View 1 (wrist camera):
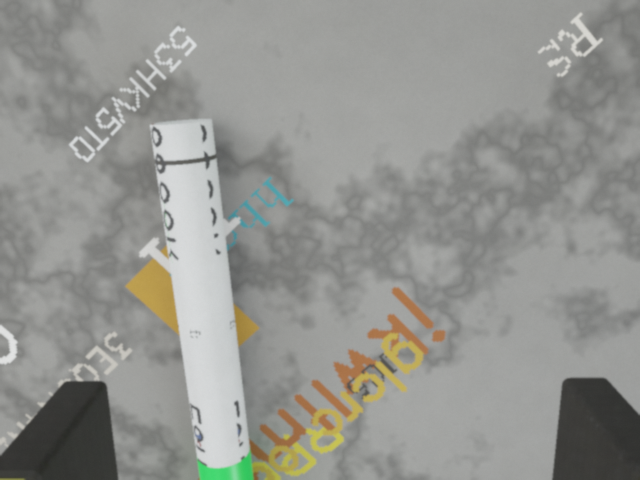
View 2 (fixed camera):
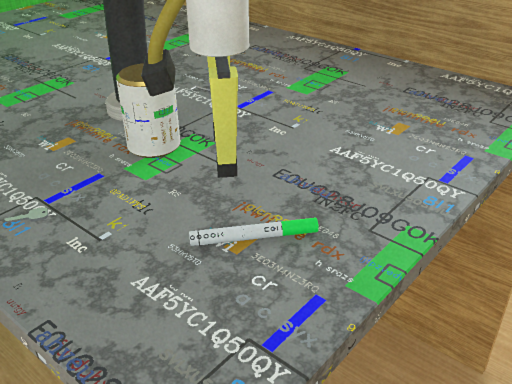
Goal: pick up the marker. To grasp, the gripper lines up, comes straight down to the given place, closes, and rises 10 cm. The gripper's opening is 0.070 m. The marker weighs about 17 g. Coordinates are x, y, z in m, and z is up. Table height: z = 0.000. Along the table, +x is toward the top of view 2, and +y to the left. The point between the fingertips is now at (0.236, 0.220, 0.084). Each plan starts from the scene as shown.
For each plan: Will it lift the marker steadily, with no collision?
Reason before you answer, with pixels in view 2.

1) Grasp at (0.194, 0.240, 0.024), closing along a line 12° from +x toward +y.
Open fingertips: (202, 207) and (212, 246)
Their height above the table: 0.024 m
Way in: clear.
Between the pads: nothing. They close 0.008 m short of it.
Answer: No

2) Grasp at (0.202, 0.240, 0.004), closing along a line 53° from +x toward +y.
Open fingertips: (185, 224) and (233, 248)
Their height above the table: 0.004 m
Way in: clear.
The fingers overlap it by 0.012 m from their tips.
Width at the pads: 0.042 m
Once gripped, the pads press on it head-on.
Weight: about 17 g
Center of mass: (254, 231), 0.043 m horizontally from the middle of where it's gripped
The pads can hold that.
Answer: Yes

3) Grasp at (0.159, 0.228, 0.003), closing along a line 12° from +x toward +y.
Open fingertips: (212, 241) and (223, 285)
Their height above the table: 0.003 m
Way in: a finger hits the marker at (219, 229).
Answer: No

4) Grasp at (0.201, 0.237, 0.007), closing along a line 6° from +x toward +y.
Open fingertips: (209, 215) and (212, 254)
Their height above the table: 0.007 m
Way in: clear.
The fingers overlap it by 0.009 m from their tips.
Width at the pads: 0.015 m
Once gripped, the pads press on it head-on.
Weight: about 17 g
Center of mass: (254, 231), 0.047 m horizontally from the middle of where it's gripped
The pads can hold that.
Answer: Yes

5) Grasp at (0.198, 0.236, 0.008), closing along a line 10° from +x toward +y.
Open fingertips: (208, 216) and (215, 256)
Their height above the table: 0.008 m
Way in: clear.
The fingers overlap it by 0.008 m from their tips.
Width at the pads: 0.016 m
Once gripped, the pads press on it about 5° from head-on.
Weight: about 17 g
Center of mass: (254, 231), 0.046 m horizontally from the middle of where it's gripped
The pads can hold that.
Answer: Yes

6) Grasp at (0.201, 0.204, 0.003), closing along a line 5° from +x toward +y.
Open fingertips: (239, 217) and (243, 257)
Their height above the table: 0.003 m
Way in: clear.
The fingers overlap it by 0.013 m from their tips.
Width at the pads: 0.016 m
Once gripped, the pads press on it head-on.
Weight: about 17 g
Center of mass: (254, 231), 0.015 m horizontally from the middle of where it's gripped
The pads can hold that.
Answer: Yes

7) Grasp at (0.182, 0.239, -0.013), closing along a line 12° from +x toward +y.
Open fingertips: (204, 240) and (214, 281)
Their height above the table: -0.013 m
Way in: a finger hits the table at (195, 229).
Answer: No

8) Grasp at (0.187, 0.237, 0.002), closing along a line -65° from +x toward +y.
Open fingertips: (179, 254) and (240, 236)
Their height above the table: 0.002 m
Way in: a finger hits the marker at (247, 226).
Answer: No
